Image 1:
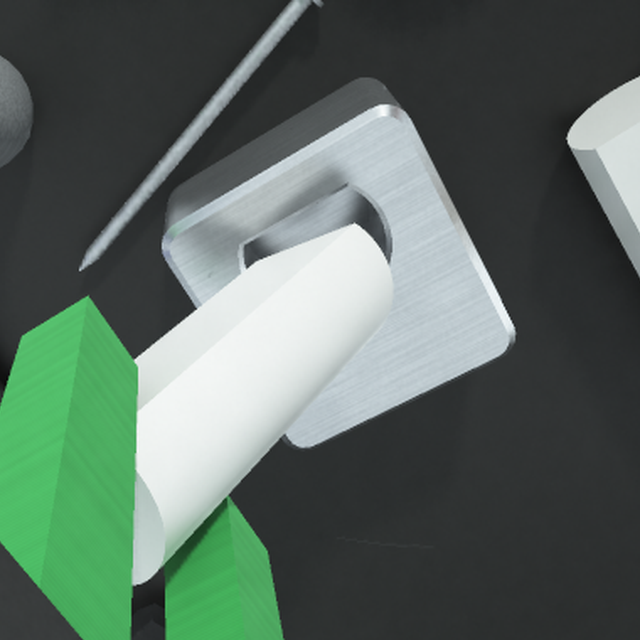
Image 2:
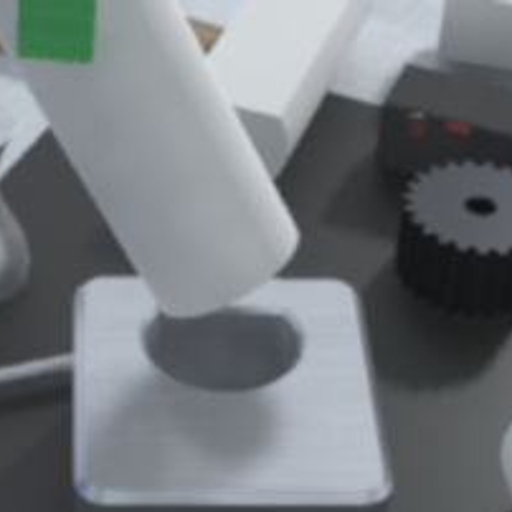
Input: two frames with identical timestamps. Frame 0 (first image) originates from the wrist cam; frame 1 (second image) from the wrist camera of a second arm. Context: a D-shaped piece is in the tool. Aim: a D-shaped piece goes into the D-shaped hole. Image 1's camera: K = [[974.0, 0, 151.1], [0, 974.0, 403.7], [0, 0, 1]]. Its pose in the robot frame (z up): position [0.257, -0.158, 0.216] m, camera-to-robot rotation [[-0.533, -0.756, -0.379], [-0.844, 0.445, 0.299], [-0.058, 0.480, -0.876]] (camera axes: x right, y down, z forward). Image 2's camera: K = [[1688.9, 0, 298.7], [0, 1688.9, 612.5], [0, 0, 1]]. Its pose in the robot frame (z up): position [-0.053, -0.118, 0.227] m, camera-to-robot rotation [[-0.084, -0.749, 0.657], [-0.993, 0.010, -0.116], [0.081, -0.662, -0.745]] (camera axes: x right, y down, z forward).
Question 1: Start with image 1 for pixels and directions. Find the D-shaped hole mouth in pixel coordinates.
[314, 252]

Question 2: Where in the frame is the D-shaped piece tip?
[322, 280]

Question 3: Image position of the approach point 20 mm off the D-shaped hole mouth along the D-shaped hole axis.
[324, 290]

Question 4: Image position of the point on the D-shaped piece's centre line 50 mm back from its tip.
[175, 414]

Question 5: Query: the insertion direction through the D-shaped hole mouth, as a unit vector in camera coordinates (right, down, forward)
[0.06, -0.48, 0.88]

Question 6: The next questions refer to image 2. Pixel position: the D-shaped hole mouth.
[222, 337]

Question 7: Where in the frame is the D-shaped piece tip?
[226, 267]

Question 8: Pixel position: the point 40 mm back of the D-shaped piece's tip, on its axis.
[114, 67]

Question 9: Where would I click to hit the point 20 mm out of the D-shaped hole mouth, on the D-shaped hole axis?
[228, 247]

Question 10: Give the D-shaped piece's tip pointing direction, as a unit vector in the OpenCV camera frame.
[0.43, 0.70, 0.57]

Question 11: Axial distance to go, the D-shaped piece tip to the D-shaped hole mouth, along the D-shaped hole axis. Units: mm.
16 mm

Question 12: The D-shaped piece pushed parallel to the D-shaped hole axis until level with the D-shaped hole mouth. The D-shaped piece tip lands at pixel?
[222, 337]

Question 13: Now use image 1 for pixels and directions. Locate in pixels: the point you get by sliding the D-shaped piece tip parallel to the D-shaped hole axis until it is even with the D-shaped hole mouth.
[314, 252]

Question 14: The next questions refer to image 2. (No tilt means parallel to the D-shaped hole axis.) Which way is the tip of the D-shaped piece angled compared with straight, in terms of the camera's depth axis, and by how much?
Toward the camera, 9°

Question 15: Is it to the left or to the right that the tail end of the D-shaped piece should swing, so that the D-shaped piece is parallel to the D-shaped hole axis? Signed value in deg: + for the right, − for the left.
30

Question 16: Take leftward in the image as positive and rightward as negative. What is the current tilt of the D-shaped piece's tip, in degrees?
-30°
